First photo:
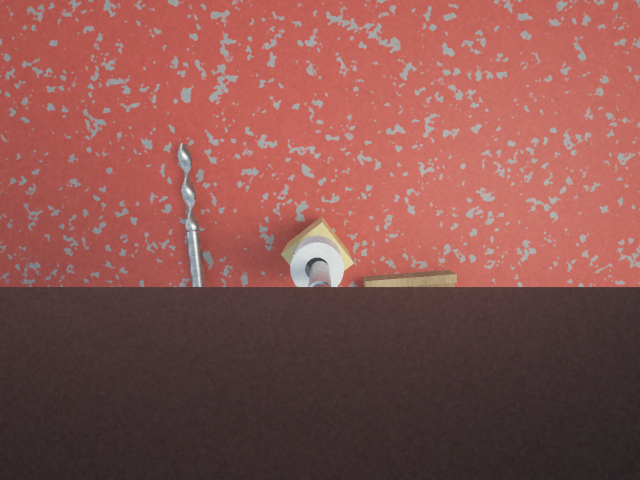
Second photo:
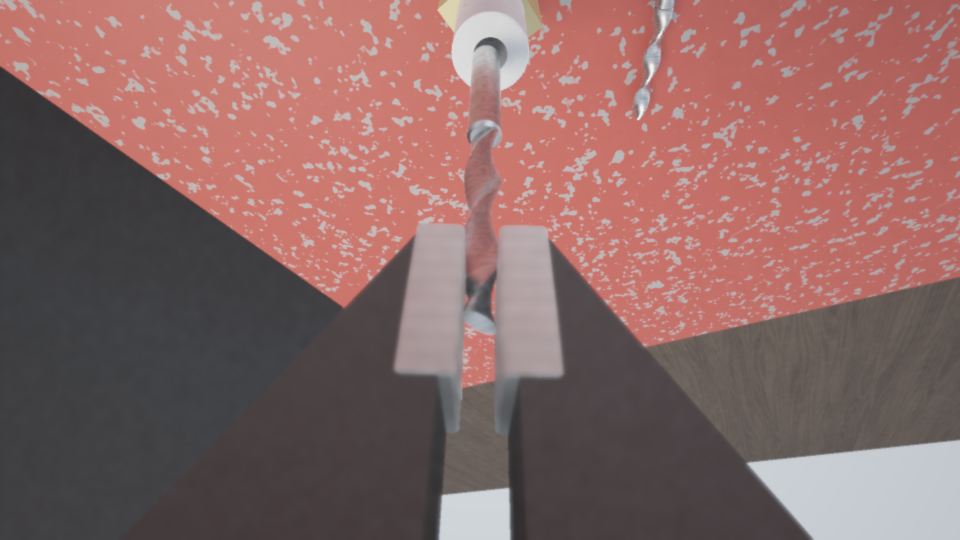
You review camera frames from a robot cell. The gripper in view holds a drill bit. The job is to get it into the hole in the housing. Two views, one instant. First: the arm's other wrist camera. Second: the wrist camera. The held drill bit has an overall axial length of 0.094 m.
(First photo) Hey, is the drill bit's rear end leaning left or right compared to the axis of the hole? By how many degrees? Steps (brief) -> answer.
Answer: Leading end at (319, 270)
30 mm back along its center line: (319, 285)
If it were straight, that would be at (319, 285)
The difference has a component of 0.0 px left
At about 2.76 px/mm, that's 0.0 / 2.76 = 0.0 mm
Its rear end leans asin(0.0 / 30) = 0° that way
Answer: 0 degrees

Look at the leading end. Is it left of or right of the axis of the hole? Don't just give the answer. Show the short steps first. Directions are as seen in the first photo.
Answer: Leading end at (319, 270), hole at (317, 269)
Gap along the axis ≈ 2.2 mm
Pushed straight in, it lands at (319, 269)
Its miss has a component of 2.9 px right
Scale that way ≈ 2.29 px/mm
Offset = 2.9 / 2.29 = 1.3 mm
Answer: Right

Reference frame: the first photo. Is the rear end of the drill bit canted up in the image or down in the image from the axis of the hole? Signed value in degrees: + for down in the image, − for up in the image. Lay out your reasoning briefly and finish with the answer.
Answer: Leading end at (319, 270)
30 mm back along its center line: (319, 285)
If it were straight, that would be at (319, 285)
The difference has a component of 0.1 px down in the image
At about 2.71 px/mm, that's 0.1 / 2.71 = 0.0 mm
Its rear end leans asin(0.0 / 30) = 0° that way
Answer: 0

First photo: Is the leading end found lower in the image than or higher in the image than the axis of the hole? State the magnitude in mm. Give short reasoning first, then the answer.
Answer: Leading end at (319, 270), hole at (317, 269)
Gap along the axis ≈ 2.2 mm
Pushed straight in, it lands at (319, 269)
Its miss has a component of 0.1 px up in the image
Scale that way ≈ 2.26 px/mm
Offset = 0.1 / 2.26 = 0.0 mm
Answer: 0.0 mm
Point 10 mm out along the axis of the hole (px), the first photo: (316, 273)
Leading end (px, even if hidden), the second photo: (486, 58)
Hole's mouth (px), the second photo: (490, 55)
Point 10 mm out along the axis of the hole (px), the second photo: (490, 70)
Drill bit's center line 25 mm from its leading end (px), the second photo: (485, 101)
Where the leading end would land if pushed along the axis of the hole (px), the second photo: (486, 55)

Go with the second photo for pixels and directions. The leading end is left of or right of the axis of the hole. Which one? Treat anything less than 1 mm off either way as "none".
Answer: Left

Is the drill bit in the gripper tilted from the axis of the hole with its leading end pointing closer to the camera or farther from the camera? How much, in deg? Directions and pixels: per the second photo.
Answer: 0 degrees
